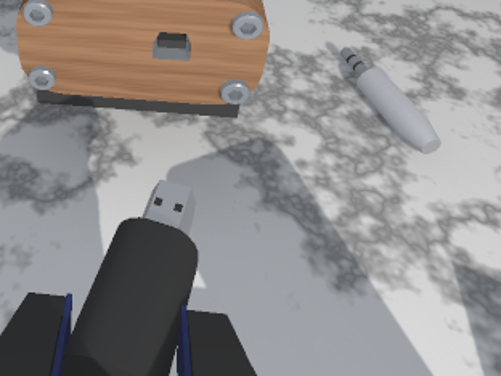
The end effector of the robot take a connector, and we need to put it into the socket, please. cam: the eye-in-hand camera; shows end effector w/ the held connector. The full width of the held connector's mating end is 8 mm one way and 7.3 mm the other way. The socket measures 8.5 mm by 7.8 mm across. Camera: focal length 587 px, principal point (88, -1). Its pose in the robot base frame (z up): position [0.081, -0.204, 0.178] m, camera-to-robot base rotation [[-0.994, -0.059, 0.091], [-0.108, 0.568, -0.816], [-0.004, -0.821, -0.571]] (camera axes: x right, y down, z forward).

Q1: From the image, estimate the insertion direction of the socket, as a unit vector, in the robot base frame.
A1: [0.00, -1.00, 0.00]
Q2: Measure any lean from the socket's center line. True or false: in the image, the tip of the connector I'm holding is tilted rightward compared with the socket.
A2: True
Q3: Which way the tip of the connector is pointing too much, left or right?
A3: It points too much to the right.
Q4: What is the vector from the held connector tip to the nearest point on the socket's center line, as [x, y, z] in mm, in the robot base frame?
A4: [0.6, 0.0, 6.3]
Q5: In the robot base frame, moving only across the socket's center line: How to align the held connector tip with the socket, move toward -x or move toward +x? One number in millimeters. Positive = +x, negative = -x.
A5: 0.6
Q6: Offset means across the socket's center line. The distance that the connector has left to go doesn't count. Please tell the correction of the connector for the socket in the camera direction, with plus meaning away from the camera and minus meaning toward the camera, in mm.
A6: -6.4 mm
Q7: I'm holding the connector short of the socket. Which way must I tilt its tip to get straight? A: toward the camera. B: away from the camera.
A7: A
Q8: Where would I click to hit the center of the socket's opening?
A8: (172, 46)
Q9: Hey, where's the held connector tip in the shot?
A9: (174, 198)
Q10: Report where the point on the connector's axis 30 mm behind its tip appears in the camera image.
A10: (123, 345)
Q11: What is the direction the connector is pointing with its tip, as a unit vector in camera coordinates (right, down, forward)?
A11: [0.36, -0.39, 0.85]
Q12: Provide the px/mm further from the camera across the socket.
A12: 3.4
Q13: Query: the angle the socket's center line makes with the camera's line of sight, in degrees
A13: 39°
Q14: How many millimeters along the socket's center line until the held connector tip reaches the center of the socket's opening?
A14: 35.7 mm
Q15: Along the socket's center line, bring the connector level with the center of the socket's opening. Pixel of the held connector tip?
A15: (172, 68)
